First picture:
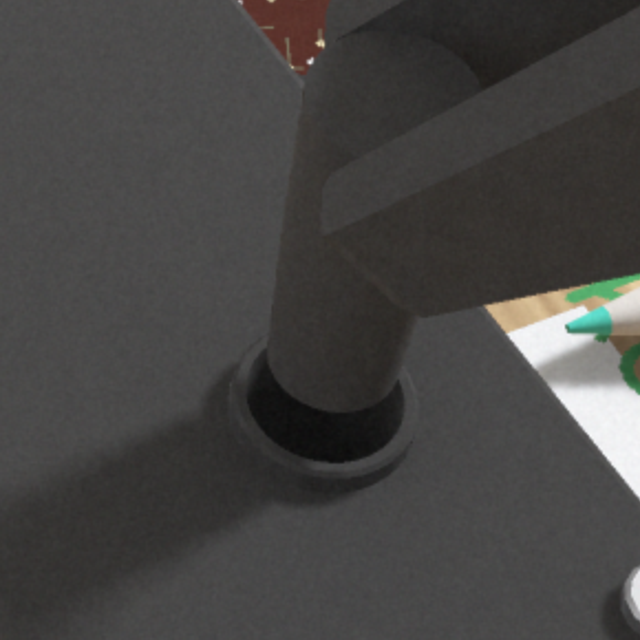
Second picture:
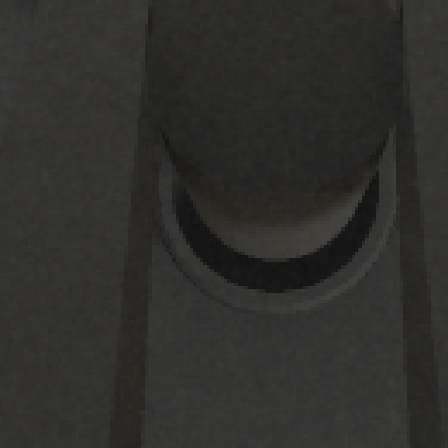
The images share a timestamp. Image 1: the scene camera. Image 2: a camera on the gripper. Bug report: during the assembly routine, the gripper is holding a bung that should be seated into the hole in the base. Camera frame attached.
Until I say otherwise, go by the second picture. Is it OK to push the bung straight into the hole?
Yes. It's lined up and straight, so slide it straight in.
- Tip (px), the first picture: (333, 356)
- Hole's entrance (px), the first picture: (325, 395)
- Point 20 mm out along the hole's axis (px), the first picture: (358, 255)
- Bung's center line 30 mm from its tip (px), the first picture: (386, 129)
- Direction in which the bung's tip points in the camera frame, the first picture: [0.02, 0.67, 0.74]
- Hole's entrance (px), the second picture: (275, 185)
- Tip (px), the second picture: (275, 169)
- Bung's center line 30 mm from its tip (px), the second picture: (275, 78)
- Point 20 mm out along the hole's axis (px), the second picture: (275, 131)
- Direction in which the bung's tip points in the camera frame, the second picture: [0.00, 0.37, 0.93]
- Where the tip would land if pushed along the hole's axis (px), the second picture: (275, 183)
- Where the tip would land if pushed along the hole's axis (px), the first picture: (324, 395)
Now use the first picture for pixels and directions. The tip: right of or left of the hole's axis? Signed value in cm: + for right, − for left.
-0.01
